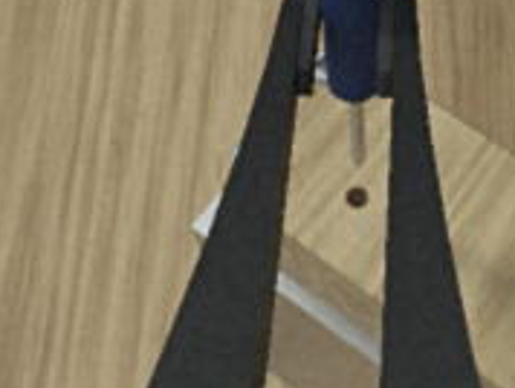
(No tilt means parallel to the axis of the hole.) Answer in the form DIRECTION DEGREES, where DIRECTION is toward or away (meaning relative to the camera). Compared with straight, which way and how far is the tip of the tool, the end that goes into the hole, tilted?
toward 3.0
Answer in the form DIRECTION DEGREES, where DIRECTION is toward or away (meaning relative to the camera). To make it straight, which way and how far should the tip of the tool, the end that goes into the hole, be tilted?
away 3.0
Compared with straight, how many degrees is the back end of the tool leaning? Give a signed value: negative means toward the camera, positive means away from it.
+3.0°
